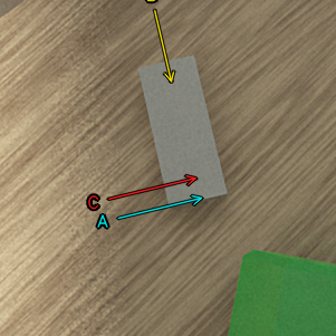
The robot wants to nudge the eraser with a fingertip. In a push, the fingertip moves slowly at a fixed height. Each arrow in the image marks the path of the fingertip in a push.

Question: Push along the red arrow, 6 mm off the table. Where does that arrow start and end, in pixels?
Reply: From (108, 199) to (195, 178)

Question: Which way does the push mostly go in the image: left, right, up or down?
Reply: right

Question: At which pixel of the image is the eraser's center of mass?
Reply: (183, 132)

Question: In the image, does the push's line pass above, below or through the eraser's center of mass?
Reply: Below it

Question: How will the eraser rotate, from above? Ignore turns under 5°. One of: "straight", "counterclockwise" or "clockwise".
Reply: counterclockwise
